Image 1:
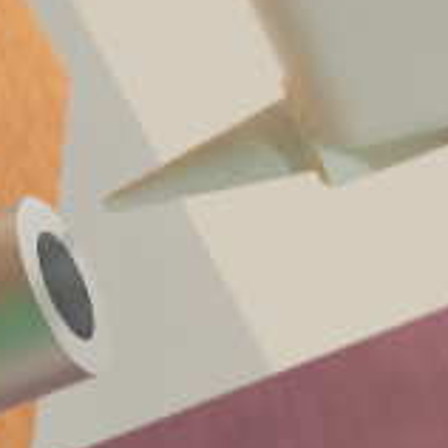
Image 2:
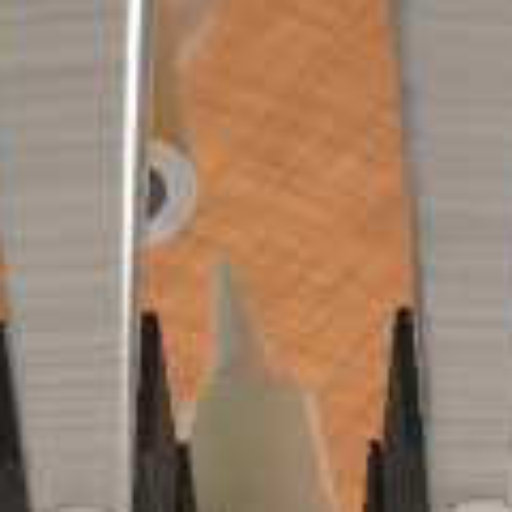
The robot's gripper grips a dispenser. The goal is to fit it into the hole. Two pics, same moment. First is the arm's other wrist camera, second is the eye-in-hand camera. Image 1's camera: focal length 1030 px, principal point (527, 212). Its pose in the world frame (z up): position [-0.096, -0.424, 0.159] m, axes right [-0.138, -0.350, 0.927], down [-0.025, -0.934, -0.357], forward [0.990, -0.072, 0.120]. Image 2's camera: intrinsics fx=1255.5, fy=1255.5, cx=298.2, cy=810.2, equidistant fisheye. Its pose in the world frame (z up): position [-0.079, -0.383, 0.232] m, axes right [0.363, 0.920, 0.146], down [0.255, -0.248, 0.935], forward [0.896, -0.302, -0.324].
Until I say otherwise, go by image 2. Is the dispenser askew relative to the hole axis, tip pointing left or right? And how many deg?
0 degrees
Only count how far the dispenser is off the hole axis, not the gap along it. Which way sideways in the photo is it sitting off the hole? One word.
right
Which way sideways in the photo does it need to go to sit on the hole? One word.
left
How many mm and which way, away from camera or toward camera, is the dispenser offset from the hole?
9.0 mm away from the camera.
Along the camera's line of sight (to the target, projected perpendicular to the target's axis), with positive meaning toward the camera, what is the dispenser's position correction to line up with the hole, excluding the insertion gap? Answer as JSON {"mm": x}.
{"mm": 9.0}
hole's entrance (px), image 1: (66, 285)
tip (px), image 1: (106, 205)
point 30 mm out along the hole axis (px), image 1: (365, 174)
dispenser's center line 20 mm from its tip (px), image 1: (285, 139)
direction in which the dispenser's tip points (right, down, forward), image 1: [-0.92, 0.36, -0.12]
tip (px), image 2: (221, 259)
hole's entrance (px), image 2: (114, 196)
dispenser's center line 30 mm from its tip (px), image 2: (257, 471)
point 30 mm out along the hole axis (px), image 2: (135, 407)
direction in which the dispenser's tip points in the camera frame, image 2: [-0.15, -0.93, 0.32]
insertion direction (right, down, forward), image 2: [-0.15, -0.93, 0.32]
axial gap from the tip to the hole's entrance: 3.1 mm
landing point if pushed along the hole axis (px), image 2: (218, 240)
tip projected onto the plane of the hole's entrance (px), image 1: (77, 215)
